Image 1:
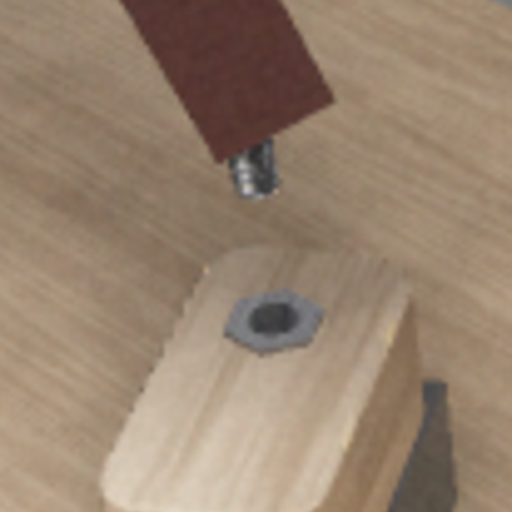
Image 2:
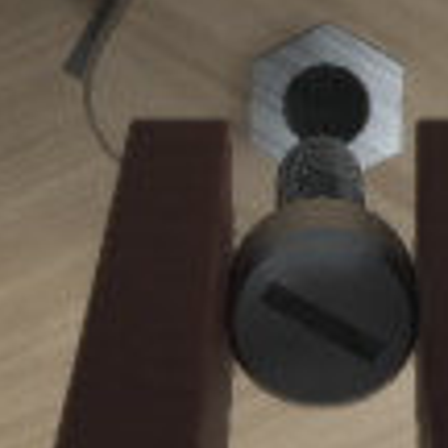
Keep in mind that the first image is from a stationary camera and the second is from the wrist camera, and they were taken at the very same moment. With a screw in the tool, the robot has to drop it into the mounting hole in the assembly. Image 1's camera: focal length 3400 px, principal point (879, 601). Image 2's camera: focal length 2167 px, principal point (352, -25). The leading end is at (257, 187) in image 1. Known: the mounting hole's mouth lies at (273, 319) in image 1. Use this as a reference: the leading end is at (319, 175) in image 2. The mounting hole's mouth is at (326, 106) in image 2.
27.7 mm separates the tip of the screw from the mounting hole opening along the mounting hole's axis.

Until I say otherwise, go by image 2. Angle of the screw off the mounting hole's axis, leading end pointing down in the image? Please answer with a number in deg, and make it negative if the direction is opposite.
-3.1
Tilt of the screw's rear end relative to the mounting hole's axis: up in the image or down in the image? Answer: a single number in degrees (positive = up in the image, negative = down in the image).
-3.1
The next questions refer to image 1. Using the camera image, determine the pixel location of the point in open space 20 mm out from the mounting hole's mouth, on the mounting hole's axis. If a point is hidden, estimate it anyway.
(261, 225)
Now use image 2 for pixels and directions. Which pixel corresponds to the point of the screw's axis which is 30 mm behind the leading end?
(322, 296)
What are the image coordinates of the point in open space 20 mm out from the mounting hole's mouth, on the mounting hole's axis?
(323, 156)
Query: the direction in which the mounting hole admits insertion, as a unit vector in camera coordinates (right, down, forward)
[0.00, -0.18, 0.98]
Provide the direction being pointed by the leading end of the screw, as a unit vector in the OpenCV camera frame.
[-0.02, -0.23, 0.97]
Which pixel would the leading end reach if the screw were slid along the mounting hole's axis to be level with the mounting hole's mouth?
(323, 104)
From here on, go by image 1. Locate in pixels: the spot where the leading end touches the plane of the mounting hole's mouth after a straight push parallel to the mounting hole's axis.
(274, 317)
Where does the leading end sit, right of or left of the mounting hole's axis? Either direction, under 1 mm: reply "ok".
ok
